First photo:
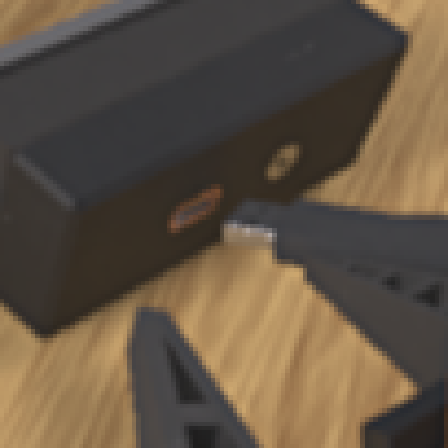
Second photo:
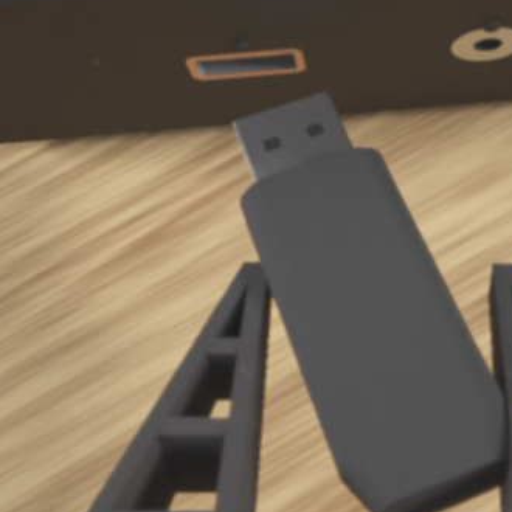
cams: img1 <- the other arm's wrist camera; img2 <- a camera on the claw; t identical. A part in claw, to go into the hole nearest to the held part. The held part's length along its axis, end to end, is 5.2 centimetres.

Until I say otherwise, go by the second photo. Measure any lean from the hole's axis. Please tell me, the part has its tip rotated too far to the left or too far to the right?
Too far to the left.

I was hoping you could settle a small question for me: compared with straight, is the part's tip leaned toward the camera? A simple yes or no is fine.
No

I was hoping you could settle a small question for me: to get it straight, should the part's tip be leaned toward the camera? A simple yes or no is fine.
Yes

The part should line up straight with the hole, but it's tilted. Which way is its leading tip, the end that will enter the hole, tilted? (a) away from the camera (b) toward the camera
a

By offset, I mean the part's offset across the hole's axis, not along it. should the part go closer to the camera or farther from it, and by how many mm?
farther from the camera, 1.5 mm

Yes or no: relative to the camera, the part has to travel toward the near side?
No

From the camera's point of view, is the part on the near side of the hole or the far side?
The near side.

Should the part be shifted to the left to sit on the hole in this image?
Yes
